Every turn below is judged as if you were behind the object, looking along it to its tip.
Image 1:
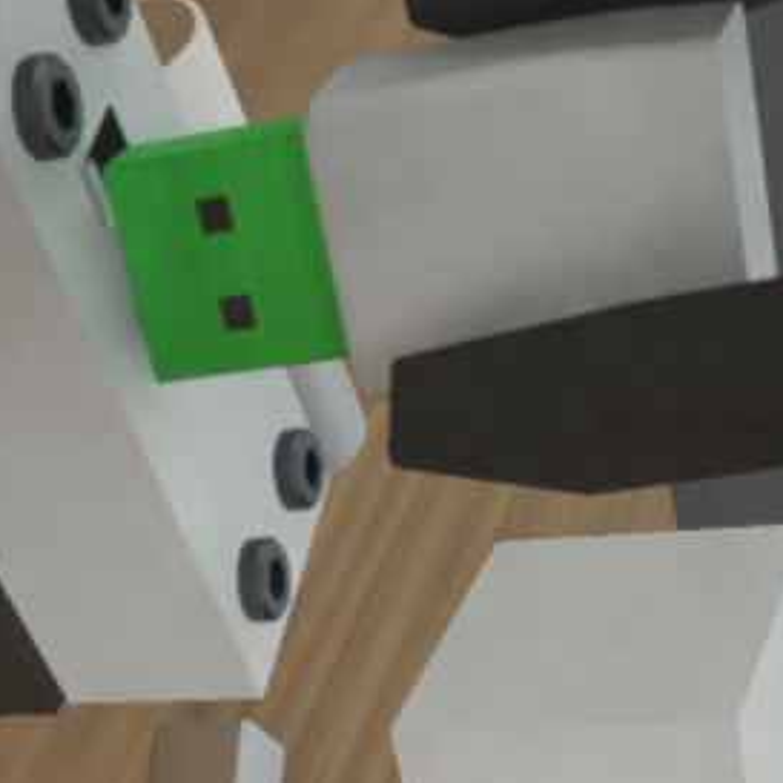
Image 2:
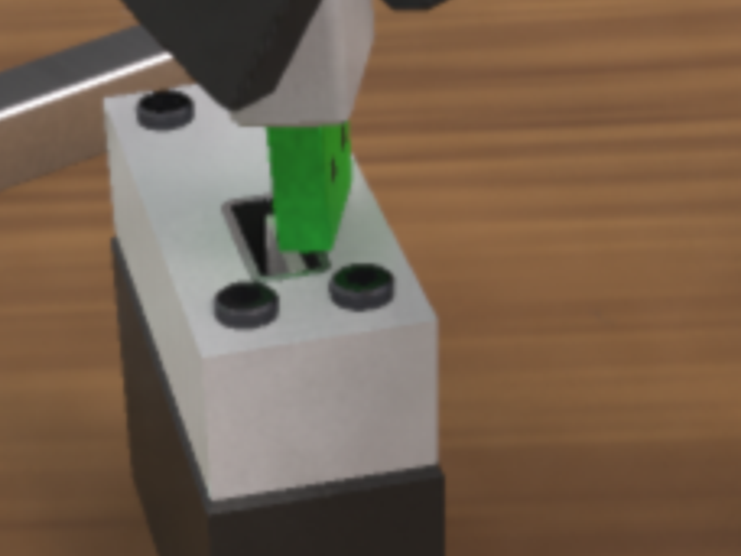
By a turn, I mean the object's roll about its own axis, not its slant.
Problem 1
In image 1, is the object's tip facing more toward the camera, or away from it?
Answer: Away
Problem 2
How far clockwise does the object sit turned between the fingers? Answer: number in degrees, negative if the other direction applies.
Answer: -32
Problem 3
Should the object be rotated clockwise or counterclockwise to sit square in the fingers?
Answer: Clockwise
